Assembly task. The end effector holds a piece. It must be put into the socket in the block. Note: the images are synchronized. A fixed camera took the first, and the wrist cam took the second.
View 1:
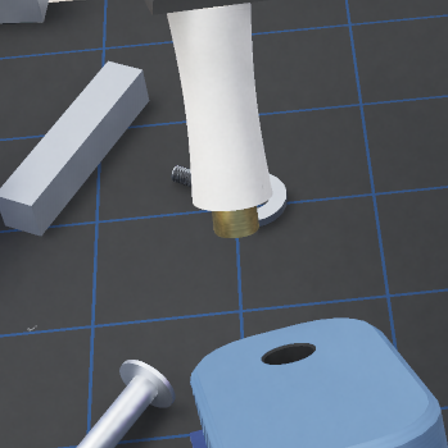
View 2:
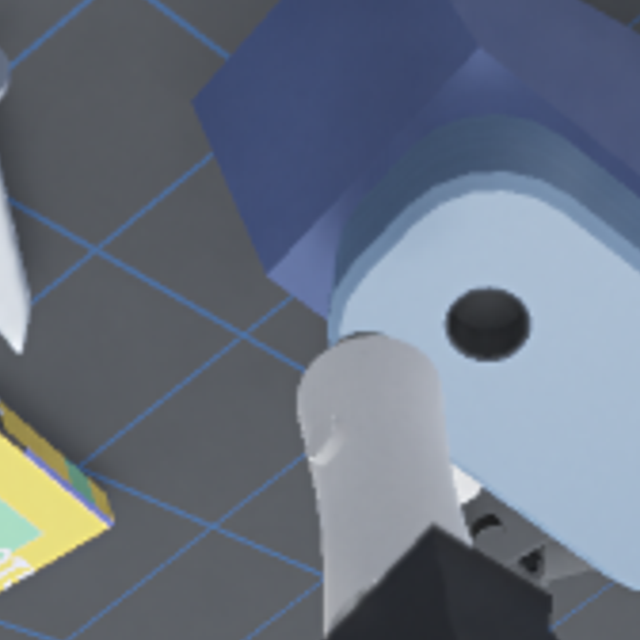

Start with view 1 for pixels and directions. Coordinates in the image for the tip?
(236, 230)
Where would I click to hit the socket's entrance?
(288, 353)
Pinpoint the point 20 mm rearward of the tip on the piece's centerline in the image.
(221, 111)
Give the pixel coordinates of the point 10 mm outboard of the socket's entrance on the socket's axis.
(275, 295)
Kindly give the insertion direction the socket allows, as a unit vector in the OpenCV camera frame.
[0.19, 0.92, 0.35]
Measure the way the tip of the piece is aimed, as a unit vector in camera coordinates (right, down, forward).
[0.07, 0.90, 0.44]
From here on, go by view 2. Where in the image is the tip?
(363, 363)
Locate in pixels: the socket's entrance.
(487, 324)
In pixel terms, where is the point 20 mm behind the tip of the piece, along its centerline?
(387, 496)
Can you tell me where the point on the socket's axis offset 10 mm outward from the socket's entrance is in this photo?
(489, 378)
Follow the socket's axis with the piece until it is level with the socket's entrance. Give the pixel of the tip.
(373, 266)
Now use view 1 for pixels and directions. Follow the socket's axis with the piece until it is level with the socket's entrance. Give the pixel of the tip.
(261, 333)
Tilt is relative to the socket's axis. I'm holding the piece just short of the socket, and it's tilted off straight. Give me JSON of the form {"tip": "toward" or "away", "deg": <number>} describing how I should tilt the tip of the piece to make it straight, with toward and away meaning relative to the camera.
{"tip": "toward", "deg": 6}
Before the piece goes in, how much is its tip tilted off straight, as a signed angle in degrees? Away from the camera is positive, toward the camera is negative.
+6°
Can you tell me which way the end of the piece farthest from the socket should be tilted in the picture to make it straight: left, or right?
Left
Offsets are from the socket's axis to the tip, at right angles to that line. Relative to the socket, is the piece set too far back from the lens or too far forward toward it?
Too far back from the lens, 13 mm.
